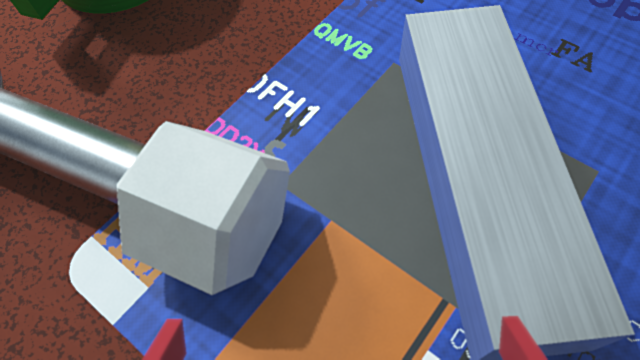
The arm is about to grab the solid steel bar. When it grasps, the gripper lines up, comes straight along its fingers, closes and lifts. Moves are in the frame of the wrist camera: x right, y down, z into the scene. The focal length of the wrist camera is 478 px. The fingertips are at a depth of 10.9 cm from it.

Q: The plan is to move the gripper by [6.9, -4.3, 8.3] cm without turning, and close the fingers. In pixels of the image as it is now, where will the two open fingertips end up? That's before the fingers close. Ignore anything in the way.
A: [413, 163] and [595, 160]

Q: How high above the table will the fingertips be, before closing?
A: 0.6 cm

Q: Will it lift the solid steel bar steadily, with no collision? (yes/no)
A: yes

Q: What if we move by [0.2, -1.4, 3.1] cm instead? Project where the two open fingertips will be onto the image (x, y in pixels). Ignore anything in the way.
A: [220, 256] and [466, 252]
